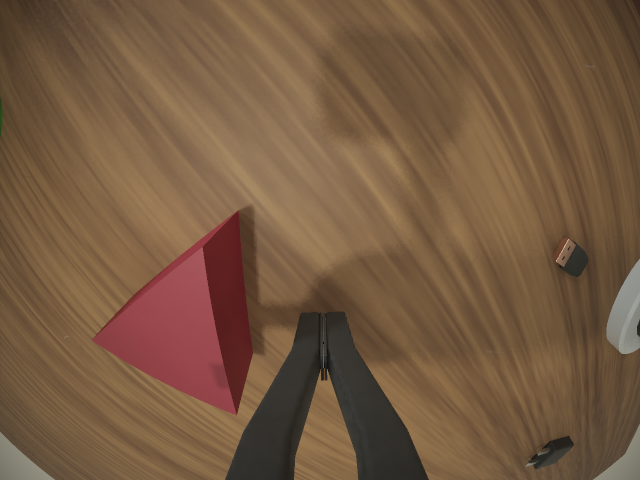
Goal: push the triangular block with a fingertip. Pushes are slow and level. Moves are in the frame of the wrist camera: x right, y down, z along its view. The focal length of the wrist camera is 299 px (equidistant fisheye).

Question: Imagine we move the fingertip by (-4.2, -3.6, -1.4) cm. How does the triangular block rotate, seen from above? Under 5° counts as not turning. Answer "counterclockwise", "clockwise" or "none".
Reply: counterclockwise

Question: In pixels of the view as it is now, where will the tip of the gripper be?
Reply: (219, 243)

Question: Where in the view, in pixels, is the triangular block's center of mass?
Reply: (188, 316)

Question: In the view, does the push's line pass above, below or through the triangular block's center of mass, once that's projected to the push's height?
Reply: Above it
